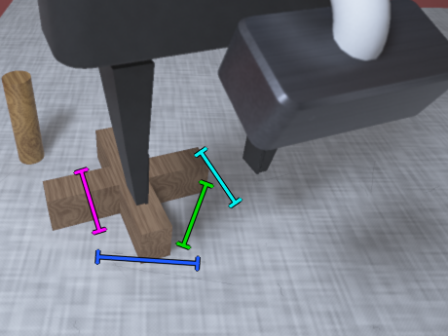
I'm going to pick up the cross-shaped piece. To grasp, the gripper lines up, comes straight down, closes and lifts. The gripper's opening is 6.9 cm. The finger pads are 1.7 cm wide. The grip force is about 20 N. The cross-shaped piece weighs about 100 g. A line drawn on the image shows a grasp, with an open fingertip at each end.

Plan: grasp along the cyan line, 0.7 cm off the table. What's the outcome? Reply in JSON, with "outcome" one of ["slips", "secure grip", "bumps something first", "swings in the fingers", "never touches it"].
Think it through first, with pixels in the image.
Open fingertips: (200, 152) and (235, 202)
Way in: clear.
Between the pads: nothing. They close 0.5 cm to the side of it.
Answer: {"outcome": "never touches it"}
